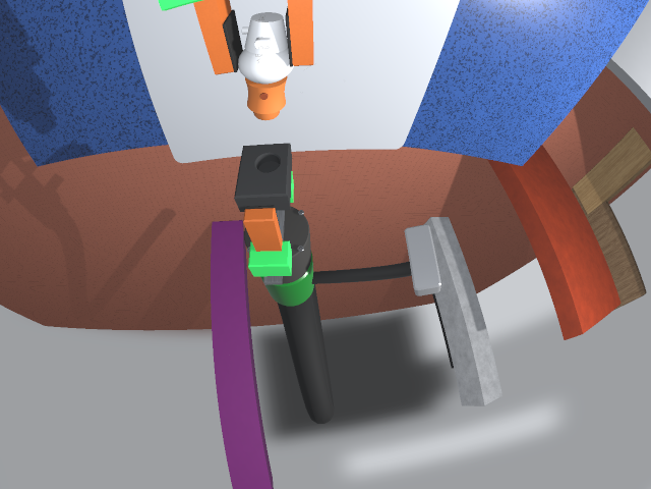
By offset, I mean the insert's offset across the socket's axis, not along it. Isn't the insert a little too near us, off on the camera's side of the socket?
No

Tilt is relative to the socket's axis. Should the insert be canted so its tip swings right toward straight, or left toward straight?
Right

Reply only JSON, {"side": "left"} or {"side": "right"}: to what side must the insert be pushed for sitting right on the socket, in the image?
{"side": "left"}
